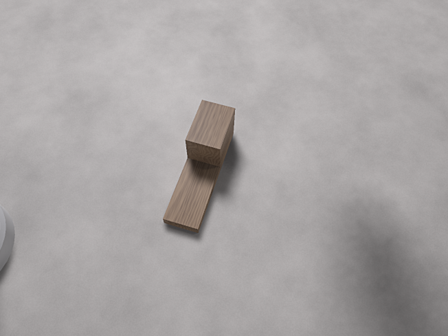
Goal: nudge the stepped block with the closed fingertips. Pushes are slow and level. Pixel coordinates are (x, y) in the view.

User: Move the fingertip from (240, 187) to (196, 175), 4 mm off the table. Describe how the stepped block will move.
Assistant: It slides, and turns clockwise by about 30° (seen from above).
